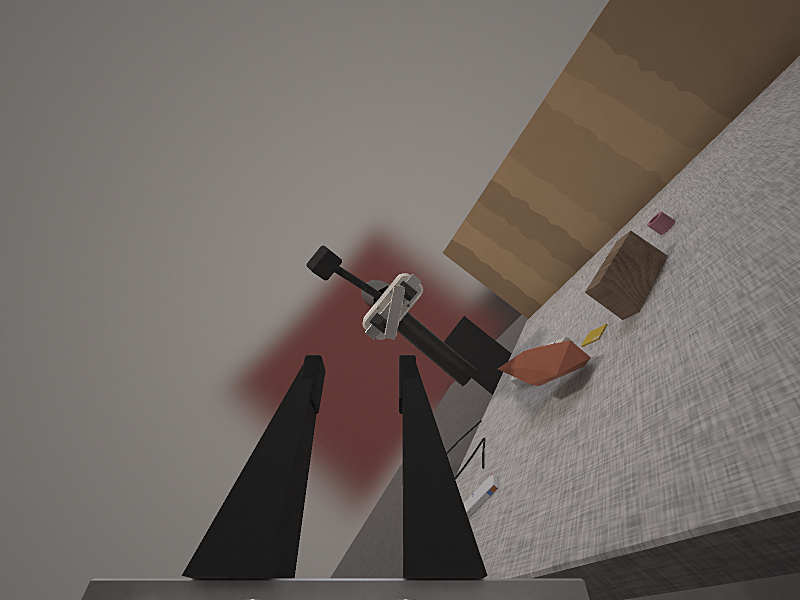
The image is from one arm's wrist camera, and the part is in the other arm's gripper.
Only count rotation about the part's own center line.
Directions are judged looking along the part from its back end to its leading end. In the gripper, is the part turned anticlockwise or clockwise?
Clockwise
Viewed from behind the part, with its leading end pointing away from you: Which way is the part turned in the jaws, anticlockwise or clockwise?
Clockwise
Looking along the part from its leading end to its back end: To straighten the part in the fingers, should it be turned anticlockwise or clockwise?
Clockwise
